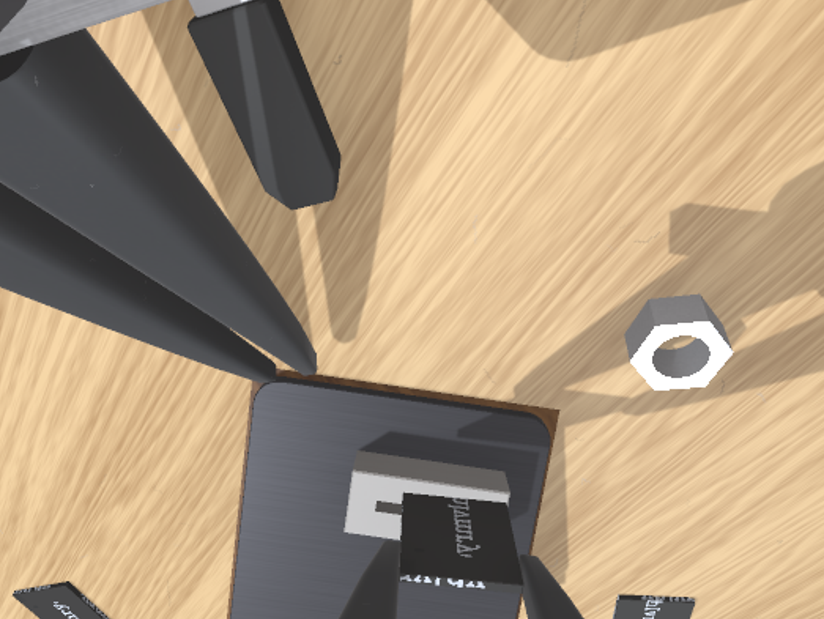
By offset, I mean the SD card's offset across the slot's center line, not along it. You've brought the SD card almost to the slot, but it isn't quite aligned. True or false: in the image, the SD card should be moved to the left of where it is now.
True
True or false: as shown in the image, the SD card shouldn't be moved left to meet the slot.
False
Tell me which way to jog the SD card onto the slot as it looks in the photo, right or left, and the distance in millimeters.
Left, 7 millimeters
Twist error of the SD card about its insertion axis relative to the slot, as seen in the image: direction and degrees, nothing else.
counterclockwise 2°
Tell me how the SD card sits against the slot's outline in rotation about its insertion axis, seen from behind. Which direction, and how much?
Counterclockwise, 2 degrees
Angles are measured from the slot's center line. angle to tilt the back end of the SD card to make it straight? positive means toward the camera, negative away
+5°
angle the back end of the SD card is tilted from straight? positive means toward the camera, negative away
-5°
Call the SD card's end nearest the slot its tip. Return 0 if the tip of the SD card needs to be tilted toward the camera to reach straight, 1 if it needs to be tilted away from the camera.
1
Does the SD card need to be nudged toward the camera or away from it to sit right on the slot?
Away from it
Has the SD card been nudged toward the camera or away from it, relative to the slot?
Toward it
